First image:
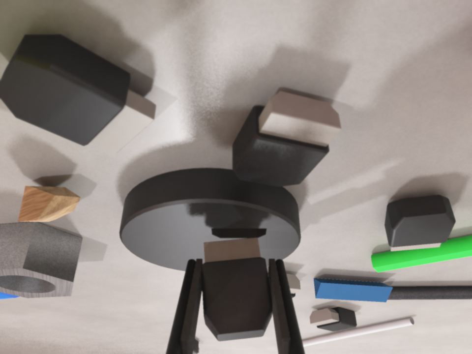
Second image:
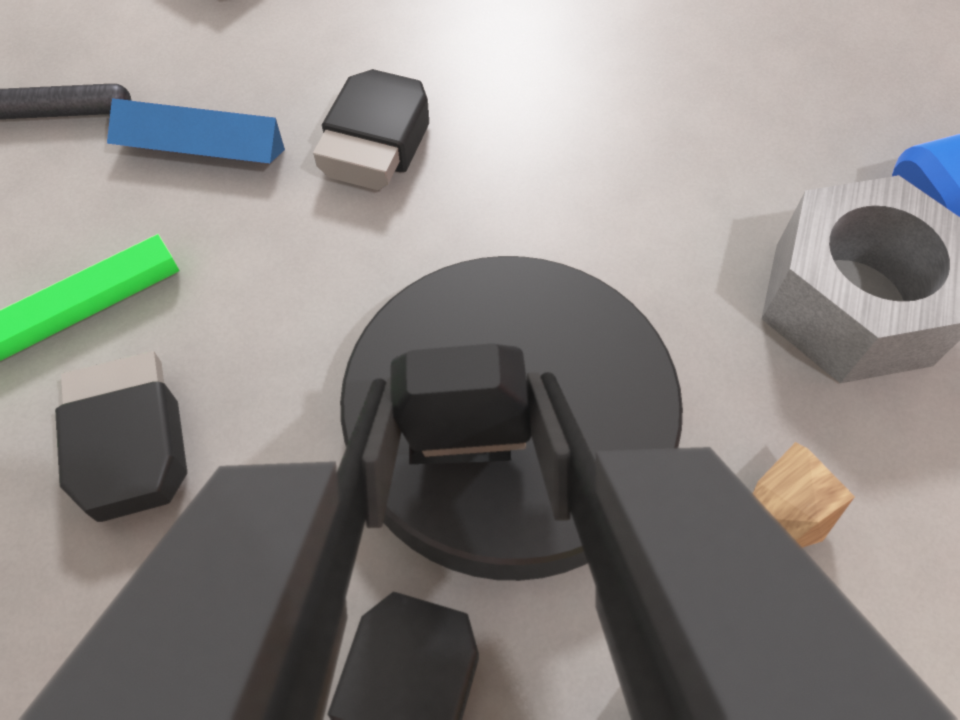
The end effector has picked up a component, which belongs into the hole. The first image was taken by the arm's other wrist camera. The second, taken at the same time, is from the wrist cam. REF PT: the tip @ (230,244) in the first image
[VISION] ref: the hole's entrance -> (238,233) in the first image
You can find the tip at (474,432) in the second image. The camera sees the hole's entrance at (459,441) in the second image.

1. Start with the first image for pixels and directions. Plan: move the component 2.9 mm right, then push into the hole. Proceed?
Not yet. Swing the component's back end 6.0° left and 5.0° farther from the camera, pivoting on its tip. Then make that move, and slide it straight in.
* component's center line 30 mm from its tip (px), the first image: (240,329)
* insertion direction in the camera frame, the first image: [0.00, -0.85, 0.53]
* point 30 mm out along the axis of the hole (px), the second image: (455,370)
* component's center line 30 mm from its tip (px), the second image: (454,373)
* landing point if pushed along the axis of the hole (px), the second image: (474,442)
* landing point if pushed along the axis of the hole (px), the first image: (230,233)
